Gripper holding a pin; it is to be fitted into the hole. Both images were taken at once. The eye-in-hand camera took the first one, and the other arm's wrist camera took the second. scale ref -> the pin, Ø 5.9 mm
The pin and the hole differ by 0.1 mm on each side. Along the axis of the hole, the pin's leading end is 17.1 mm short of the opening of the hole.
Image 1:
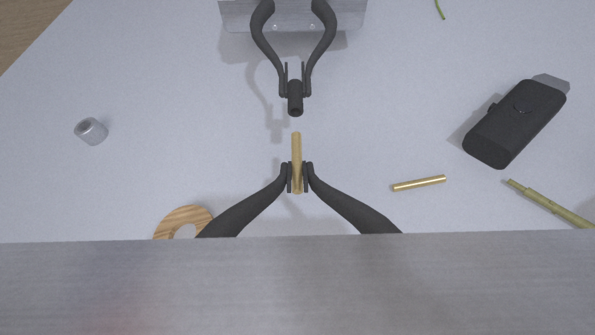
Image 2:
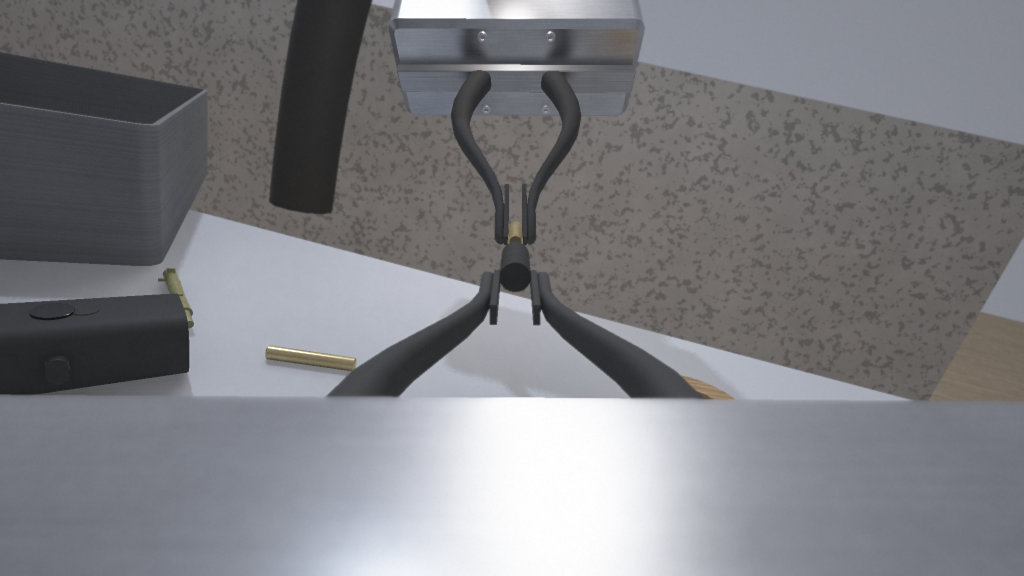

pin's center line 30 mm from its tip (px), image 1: x=297, y=181
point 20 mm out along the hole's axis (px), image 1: x=296, y=137

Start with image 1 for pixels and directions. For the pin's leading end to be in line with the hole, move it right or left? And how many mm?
0 mm
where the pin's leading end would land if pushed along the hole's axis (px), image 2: x=515, y=254
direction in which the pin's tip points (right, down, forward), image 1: [-0.02, -0.88, 0.48]
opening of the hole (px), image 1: x=295, y=111
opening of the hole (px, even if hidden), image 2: x=515, y=255
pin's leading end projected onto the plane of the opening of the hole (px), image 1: x=295, y=111
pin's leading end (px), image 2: x=515, y=242
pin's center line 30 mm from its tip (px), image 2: x=515, y=229

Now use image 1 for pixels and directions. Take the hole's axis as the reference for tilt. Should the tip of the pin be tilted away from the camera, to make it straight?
Yes

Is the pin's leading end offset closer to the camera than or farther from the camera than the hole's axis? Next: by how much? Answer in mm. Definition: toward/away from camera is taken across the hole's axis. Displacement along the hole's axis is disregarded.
0 mm

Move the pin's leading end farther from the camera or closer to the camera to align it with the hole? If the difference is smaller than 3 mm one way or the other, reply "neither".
neither
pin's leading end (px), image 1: x=296, y=133
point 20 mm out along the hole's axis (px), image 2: x=515, y=240

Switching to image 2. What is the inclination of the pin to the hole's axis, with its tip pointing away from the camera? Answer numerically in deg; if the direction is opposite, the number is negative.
-5

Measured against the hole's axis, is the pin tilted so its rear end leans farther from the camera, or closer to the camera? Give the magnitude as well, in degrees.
farther, 5 deg
